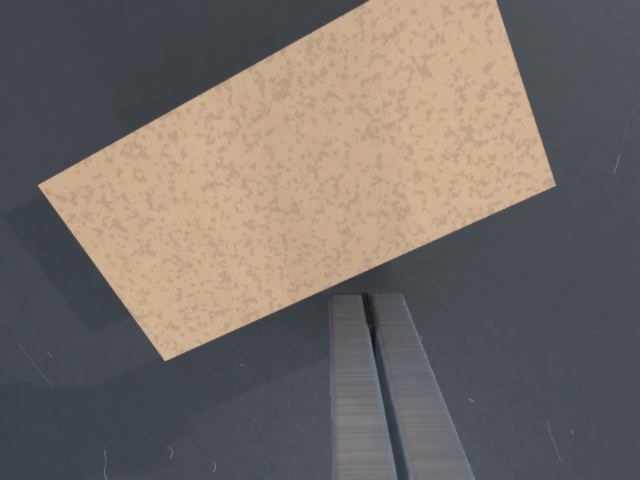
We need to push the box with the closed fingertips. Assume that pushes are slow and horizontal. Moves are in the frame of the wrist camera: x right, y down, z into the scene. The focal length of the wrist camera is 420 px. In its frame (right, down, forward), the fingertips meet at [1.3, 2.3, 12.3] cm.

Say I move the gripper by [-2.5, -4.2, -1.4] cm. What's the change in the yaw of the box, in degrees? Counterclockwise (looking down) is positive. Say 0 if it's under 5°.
-27
